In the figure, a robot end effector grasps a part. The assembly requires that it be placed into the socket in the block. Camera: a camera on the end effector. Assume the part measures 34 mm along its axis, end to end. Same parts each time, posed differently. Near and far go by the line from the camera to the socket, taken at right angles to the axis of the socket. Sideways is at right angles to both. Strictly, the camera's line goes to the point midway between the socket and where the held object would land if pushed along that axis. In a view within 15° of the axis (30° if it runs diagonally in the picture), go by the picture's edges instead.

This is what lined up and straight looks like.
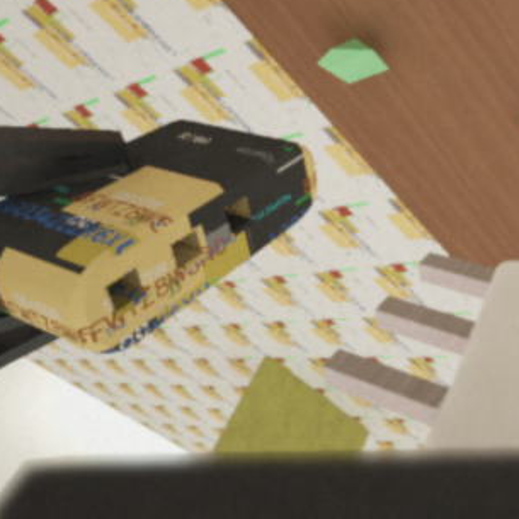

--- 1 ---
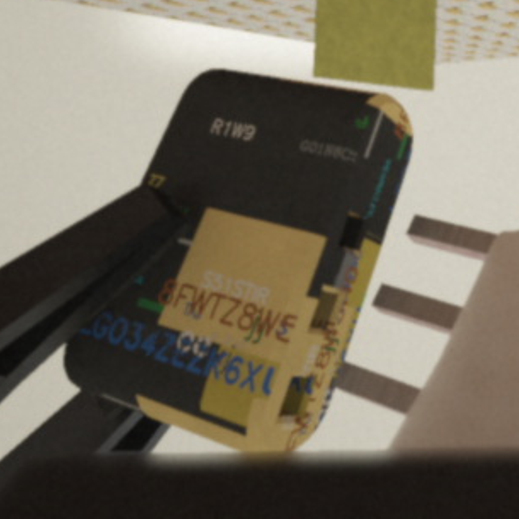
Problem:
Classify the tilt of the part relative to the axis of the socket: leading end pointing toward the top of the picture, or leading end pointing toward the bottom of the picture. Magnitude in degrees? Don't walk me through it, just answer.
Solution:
2° up
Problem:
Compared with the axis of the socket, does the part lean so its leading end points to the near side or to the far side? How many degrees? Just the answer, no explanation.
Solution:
4° to the far side
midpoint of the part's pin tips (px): (380, 297)
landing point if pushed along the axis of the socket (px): (352, 290)

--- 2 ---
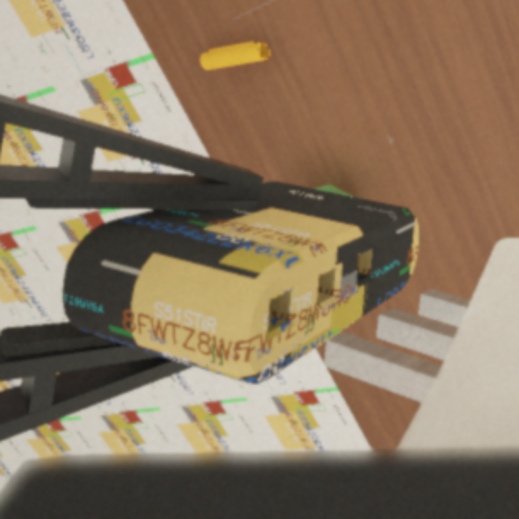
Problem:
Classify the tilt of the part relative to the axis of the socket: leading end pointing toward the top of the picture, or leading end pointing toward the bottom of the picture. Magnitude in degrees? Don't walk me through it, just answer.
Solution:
3° up
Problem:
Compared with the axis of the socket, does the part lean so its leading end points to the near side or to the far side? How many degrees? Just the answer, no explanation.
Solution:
5° to the far side
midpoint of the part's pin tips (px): (384, 322)
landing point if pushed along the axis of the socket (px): (307, 301)

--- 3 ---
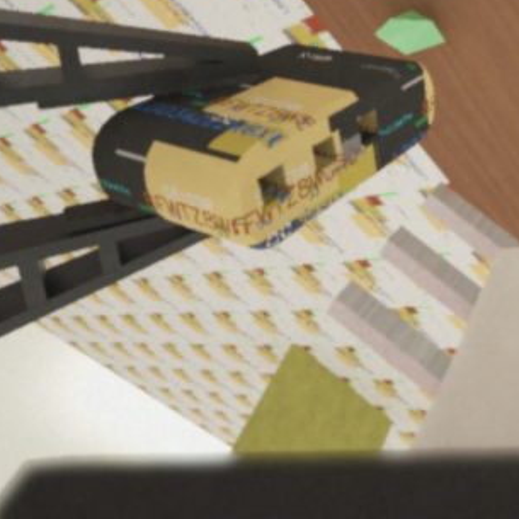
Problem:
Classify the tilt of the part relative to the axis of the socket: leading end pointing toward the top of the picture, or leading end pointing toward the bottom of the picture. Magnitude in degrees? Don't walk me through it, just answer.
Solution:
22° up
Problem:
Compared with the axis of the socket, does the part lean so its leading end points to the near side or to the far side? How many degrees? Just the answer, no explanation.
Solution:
27° to the near side
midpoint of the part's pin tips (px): (389, 239)
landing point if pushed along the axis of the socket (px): (257, 199)

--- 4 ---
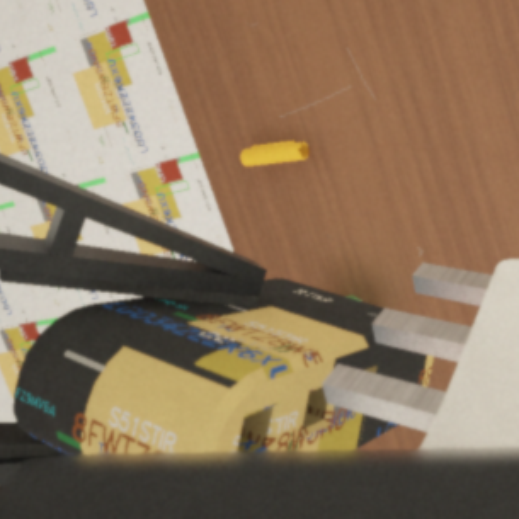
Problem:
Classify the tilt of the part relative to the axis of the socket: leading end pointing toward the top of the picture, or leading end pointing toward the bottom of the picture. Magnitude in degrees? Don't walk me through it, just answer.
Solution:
4° down
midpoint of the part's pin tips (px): (380, 325)
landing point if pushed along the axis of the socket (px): (362, 319)

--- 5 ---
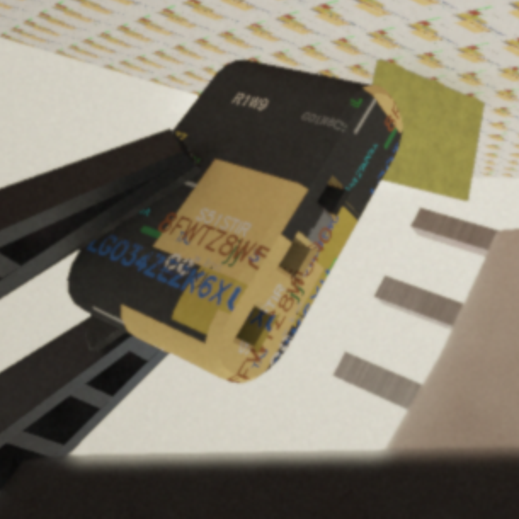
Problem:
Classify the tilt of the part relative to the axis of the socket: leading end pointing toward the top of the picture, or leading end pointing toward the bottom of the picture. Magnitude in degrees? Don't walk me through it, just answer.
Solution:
0°
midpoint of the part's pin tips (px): (383, 289)
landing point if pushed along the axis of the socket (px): (295, 257)

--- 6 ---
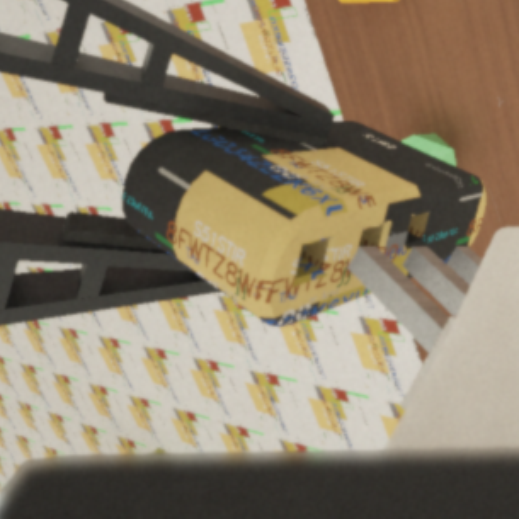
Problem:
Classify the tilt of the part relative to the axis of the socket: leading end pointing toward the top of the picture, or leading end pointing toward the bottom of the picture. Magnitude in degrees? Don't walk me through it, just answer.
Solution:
12° up
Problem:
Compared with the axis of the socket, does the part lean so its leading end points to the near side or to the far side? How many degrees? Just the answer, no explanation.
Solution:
0°
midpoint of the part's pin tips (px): (414, 256)
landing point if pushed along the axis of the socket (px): (385, 239)

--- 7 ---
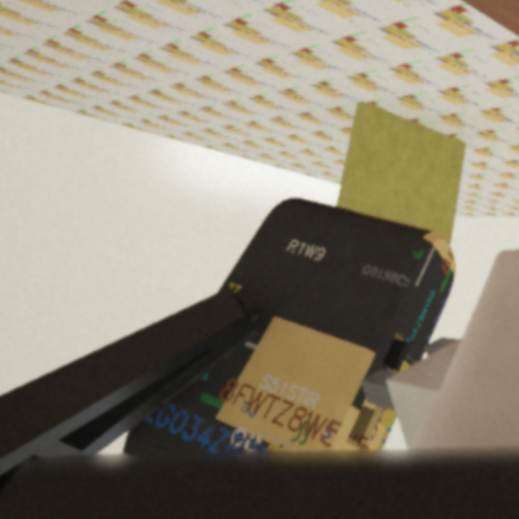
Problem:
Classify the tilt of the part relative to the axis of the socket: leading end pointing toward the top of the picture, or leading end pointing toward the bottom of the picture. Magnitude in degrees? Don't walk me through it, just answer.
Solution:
3° down
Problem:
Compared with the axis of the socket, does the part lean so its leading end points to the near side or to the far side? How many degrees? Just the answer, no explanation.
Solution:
35° to the far side
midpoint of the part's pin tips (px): (435, 351)
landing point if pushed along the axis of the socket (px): (404, 341)
